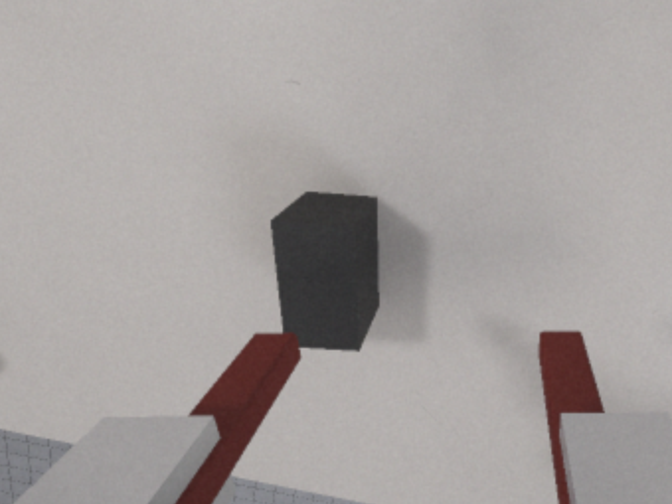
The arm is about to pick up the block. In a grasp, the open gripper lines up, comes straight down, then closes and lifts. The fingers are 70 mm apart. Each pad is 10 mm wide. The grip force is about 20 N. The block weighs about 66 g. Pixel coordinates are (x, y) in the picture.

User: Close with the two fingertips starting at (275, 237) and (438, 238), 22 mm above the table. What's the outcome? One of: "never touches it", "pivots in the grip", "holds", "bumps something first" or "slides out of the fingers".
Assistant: holds
